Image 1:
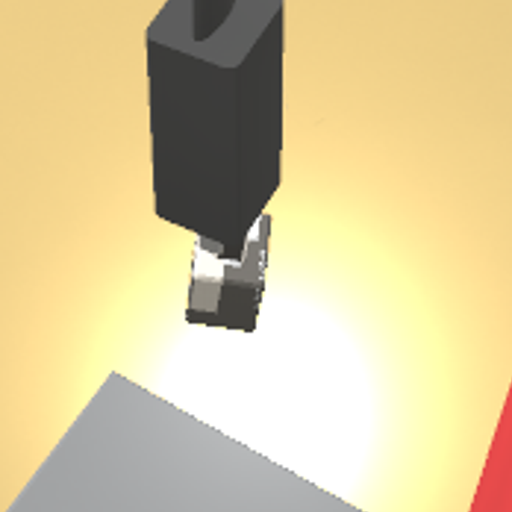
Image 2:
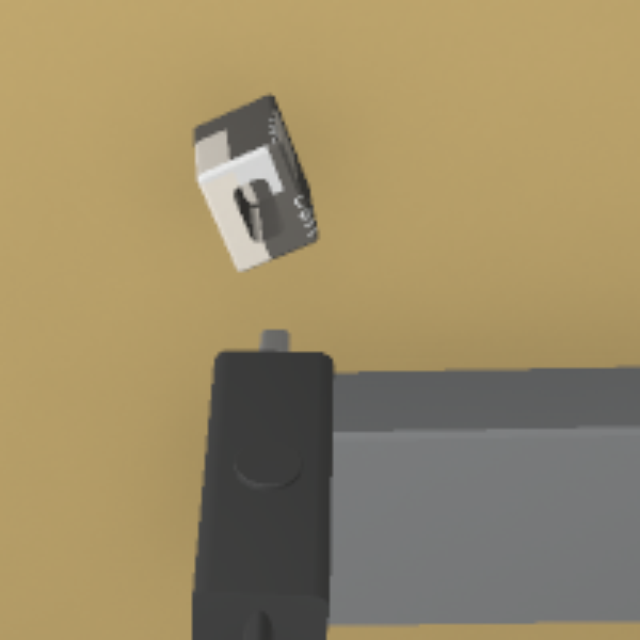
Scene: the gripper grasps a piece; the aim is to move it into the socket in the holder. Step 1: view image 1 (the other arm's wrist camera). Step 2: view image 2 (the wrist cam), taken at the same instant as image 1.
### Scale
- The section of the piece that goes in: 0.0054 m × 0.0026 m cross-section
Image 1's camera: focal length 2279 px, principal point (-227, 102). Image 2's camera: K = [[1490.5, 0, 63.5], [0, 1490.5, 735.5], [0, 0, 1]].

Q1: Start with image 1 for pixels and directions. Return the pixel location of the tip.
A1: (218, 235)
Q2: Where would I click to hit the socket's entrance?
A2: (233, 244)
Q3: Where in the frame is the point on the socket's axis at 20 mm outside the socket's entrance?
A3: (255, 133)
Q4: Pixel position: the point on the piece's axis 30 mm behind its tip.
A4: (215, 50)
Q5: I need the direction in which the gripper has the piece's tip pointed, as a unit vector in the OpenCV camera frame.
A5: [0.16, 0.65, 0.74]
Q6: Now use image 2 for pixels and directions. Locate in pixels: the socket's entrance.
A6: (259, 211)
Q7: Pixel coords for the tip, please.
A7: (273, 352)
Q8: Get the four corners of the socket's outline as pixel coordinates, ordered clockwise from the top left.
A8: (230, 190), (265, 175), (287, 231), (254, 245)
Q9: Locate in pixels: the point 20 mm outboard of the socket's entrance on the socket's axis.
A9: (277, 338)
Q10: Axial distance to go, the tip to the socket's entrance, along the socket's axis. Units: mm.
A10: 10.9 mm
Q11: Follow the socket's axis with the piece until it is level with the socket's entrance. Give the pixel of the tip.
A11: (264, 285)
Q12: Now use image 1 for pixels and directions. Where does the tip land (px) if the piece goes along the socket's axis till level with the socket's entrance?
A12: (207, 293)
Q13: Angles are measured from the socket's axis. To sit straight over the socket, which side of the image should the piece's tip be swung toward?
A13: Left
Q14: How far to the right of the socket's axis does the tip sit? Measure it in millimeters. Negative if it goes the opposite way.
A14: -1.7
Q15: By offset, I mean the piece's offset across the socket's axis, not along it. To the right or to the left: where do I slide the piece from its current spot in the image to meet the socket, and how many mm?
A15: To the right, 1.7 mm
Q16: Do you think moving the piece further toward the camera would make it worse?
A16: Yes
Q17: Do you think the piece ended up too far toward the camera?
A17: Yes
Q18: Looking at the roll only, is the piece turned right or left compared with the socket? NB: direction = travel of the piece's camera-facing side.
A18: left
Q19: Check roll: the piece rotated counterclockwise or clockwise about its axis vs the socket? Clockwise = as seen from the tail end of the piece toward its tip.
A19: clockwise
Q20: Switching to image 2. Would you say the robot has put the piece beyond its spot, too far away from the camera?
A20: Yes
